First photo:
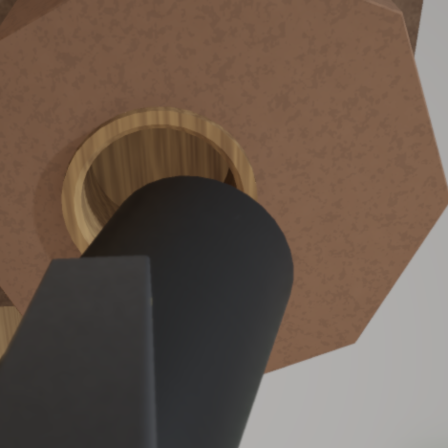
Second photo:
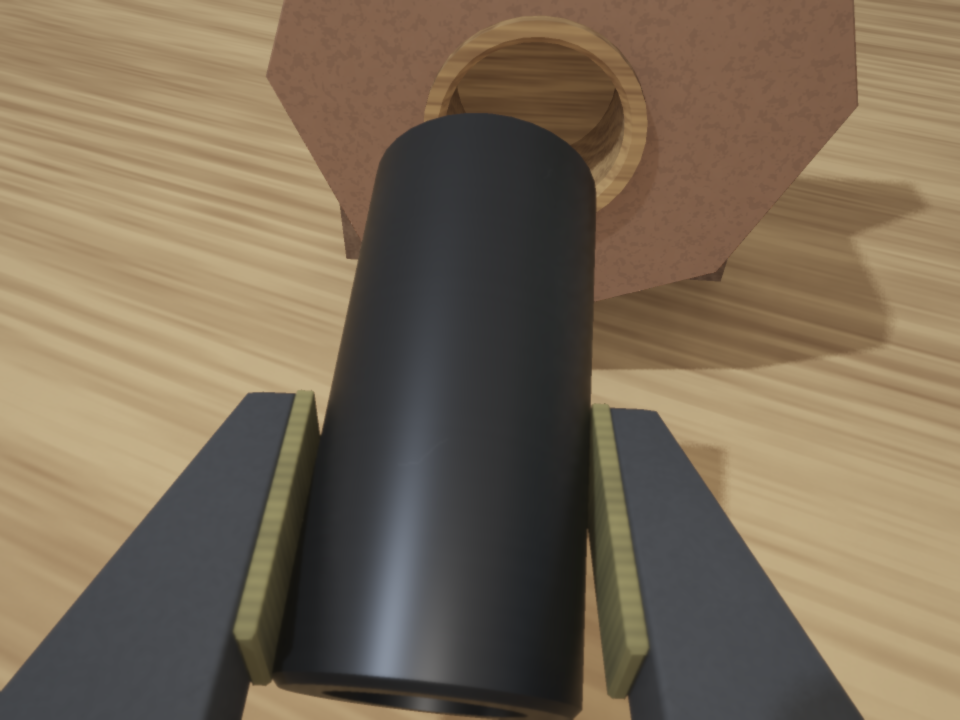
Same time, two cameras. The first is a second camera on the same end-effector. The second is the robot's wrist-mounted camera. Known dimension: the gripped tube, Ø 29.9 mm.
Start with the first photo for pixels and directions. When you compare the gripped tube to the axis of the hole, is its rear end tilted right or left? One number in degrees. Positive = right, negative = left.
-18

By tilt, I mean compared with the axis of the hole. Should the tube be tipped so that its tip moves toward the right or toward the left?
Its tip should move toward the left.

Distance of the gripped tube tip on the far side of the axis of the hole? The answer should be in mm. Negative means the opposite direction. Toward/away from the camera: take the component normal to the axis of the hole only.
-6.8

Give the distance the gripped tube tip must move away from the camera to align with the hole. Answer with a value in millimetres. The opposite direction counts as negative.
6.8

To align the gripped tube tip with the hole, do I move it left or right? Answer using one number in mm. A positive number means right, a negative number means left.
-6.5
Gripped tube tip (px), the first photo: (196, 266)
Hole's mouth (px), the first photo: (158, 207)
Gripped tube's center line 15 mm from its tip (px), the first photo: (166, 321)
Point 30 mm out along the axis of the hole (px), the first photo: (156, 295)
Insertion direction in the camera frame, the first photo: [0.04, -0.64, 0.77]
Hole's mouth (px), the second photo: (533, 136)
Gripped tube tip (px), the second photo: (485, 198)
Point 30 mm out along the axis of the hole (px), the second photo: (530, 234)
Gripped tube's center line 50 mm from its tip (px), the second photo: (441, 567)
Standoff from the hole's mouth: 32.0 mm
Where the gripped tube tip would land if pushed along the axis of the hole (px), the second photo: (497, 96)
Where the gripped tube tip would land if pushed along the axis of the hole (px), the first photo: (192, 174)

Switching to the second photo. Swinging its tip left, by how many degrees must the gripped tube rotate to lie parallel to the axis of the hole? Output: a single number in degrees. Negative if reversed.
1

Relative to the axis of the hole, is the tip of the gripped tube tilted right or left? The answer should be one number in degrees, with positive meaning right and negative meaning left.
1
